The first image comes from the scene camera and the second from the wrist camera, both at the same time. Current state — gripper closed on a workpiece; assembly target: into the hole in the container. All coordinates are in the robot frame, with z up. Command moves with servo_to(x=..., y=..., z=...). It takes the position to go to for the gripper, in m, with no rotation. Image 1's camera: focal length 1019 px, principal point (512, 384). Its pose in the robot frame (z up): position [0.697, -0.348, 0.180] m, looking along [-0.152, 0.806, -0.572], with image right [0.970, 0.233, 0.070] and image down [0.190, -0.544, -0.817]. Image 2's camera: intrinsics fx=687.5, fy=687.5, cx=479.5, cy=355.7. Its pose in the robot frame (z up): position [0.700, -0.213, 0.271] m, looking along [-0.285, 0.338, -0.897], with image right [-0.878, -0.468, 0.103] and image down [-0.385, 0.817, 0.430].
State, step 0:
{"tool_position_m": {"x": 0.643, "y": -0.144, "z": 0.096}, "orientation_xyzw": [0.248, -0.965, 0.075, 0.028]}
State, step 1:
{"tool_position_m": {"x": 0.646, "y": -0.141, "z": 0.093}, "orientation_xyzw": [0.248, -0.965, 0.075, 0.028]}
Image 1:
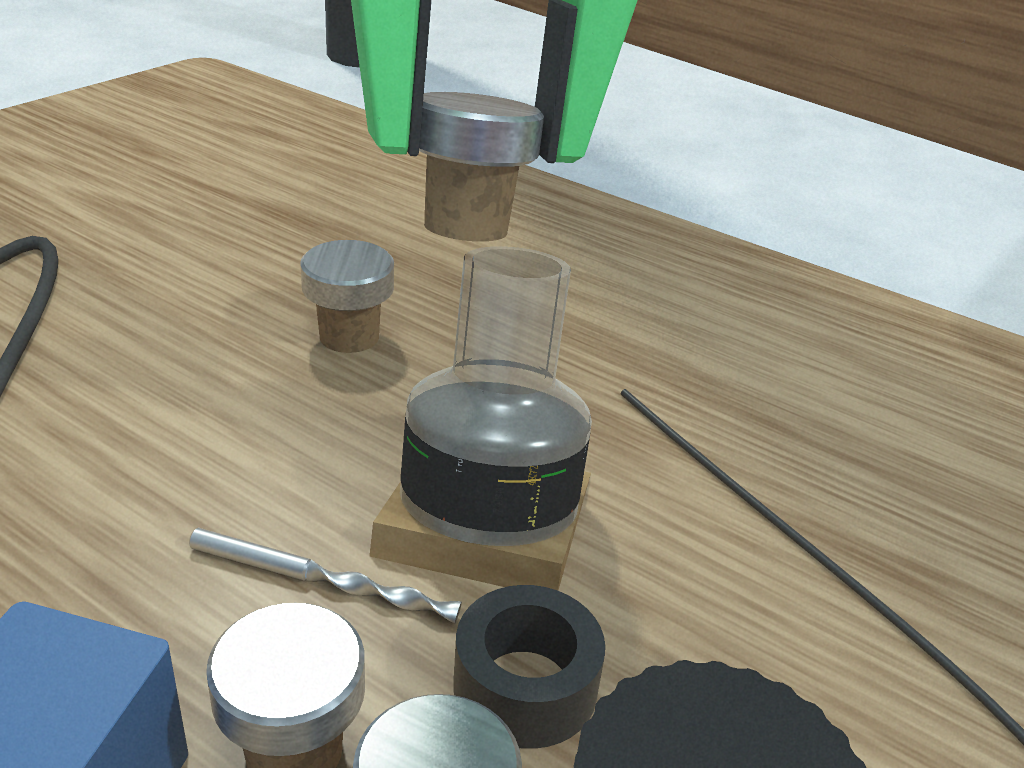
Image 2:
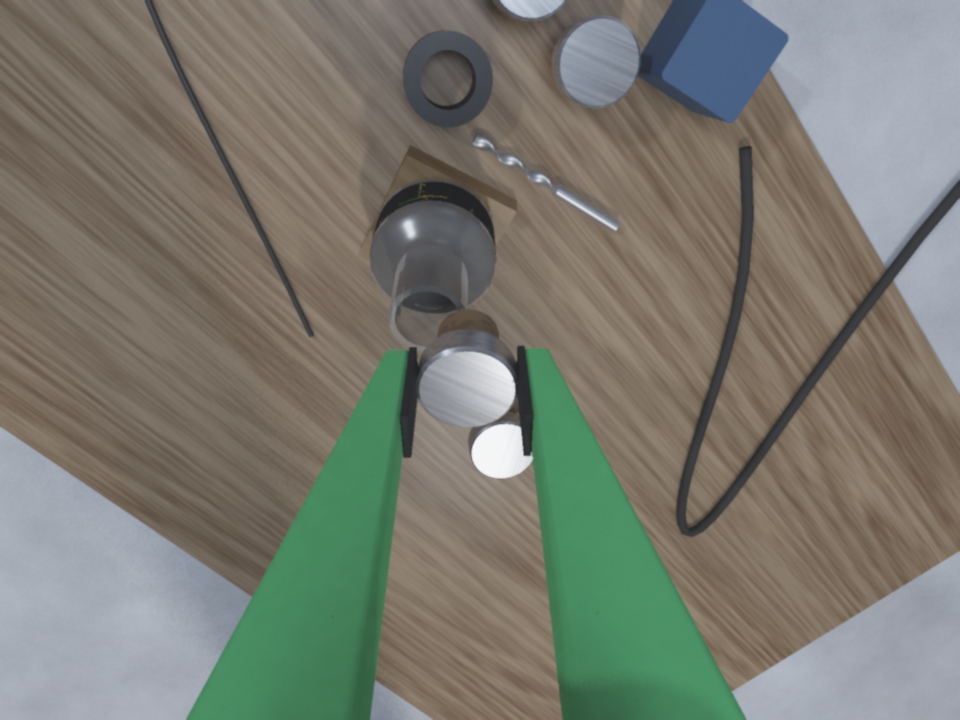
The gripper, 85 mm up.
servo_to(x=0.646, y=-0.141, z=0.178)

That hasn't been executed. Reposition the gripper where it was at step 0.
servo_to(x=0.643, y=-0.144, z=0.096)

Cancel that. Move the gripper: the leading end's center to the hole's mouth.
servo_to(x=0.658, y=-0.137, z=0.085)
